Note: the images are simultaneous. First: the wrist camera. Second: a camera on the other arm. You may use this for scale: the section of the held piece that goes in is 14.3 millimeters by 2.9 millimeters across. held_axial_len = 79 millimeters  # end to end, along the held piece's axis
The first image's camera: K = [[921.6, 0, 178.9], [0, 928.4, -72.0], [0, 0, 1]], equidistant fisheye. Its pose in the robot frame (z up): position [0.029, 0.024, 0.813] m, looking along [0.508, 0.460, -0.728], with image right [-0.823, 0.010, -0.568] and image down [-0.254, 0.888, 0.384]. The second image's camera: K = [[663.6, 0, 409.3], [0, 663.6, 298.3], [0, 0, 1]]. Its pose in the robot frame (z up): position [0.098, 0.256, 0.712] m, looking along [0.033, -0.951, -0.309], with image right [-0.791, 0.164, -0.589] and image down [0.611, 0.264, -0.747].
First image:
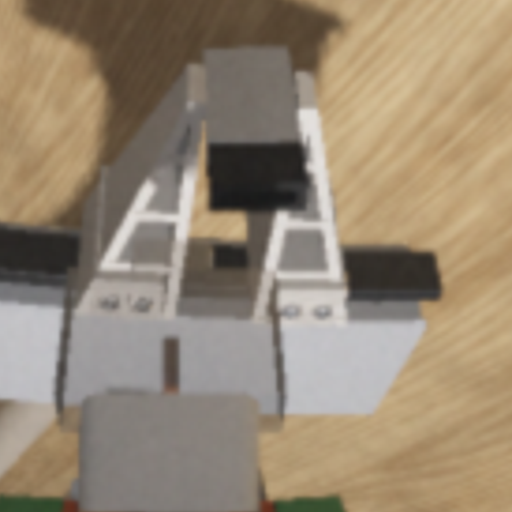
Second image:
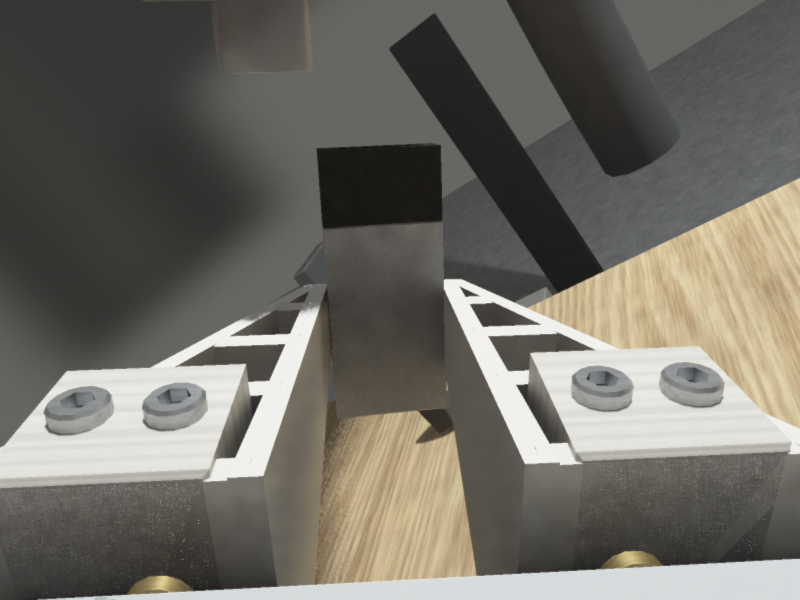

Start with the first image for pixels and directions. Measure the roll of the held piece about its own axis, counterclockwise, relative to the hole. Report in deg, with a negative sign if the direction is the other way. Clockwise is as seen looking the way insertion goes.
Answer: 0

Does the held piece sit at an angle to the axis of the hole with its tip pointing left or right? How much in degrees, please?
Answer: 0°

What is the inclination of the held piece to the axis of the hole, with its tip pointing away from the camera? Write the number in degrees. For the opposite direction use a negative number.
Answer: -1

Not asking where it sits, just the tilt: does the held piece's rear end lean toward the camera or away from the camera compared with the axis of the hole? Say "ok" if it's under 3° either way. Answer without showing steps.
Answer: ok
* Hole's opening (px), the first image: [258, 198]
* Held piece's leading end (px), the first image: [172, 243]
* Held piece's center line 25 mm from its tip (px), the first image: [170, 356]
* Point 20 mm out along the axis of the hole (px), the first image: [265, 276]
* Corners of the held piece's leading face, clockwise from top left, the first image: [134, 238], [209, 238], [209, 248], [135, 248]
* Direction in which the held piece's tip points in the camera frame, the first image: [0.00, -0.48, 0.88]
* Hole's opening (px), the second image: [377, 146]
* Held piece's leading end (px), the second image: [266, 72]
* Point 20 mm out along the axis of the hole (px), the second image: [370, 11]
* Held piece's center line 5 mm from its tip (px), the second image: [263, 37]
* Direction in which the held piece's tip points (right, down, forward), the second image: [0.04, 0.95, 0.30]
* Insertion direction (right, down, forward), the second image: [0.04, 0.96, 0.27]
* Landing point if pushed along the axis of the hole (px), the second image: [273, 151]
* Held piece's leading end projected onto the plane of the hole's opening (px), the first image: [172, 199]

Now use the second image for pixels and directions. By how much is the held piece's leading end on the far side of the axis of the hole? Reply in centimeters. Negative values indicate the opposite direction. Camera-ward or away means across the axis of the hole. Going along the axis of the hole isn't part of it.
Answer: -0.06

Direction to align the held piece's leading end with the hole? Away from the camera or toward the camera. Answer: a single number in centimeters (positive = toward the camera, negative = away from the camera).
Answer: -0.06

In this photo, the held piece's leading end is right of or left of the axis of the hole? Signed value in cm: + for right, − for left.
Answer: -1.63

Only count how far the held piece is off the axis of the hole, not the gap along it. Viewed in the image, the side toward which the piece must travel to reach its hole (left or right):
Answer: Right
